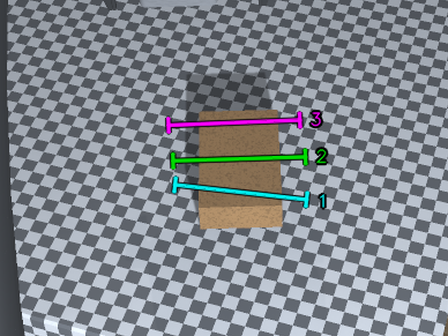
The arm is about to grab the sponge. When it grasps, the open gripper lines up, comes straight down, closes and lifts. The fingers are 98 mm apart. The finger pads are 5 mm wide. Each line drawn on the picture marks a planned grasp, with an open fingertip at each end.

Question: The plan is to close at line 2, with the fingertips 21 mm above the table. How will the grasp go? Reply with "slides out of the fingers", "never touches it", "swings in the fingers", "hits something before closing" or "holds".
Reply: holds
